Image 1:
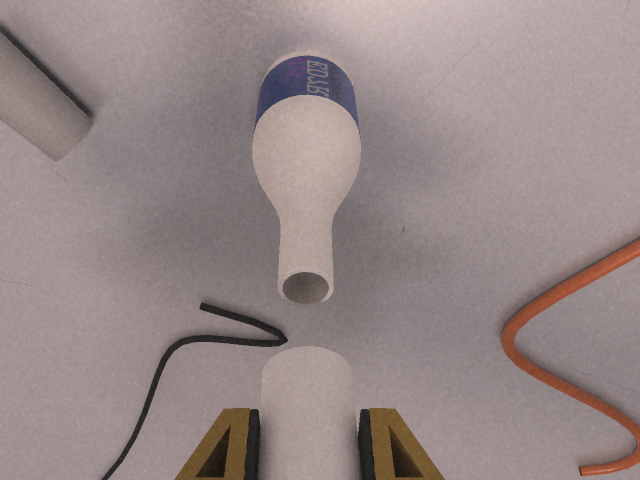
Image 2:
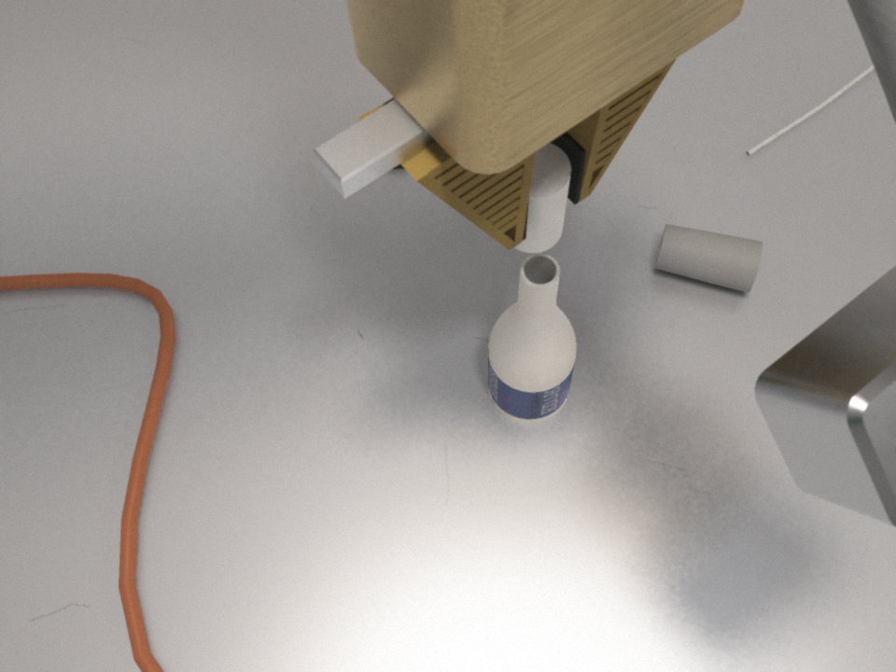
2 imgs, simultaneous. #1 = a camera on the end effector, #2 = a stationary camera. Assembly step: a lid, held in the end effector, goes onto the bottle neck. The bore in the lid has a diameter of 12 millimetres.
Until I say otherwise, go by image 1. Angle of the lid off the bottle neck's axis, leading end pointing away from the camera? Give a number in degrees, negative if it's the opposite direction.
+2
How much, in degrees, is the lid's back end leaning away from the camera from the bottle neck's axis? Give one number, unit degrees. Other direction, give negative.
-2
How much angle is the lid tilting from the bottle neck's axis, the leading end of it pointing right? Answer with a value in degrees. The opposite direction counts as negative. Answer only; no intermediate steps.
-1
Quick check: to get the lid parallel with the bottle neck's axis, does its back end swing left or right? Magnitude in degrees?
Left, 1 deg
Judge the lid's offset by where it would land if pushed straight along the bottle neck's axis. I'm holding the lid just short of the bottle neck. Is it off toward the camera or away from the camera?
It's off away from the camera.
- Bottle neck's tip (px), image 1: x=305, y=288
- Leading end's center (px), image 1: x=306, y=373
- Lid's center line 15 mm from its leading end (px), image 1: x=308, y=450
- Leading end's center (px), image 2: x=532, y=227
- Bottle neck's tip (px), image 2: x=540, y=270
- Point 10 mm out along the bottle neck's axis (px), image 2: x=541, y=251
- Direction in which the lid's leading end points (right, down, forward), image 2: [0.04, 0.41, 0.91]
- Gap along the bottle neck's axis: 17 mm
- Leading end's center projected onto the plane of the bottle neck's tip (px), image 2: x=529, y=260
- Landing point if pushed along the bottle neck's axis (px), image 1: x=307, y=302
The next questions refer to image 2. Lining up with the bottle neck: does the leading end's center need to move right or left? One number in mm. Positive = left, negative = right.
-3
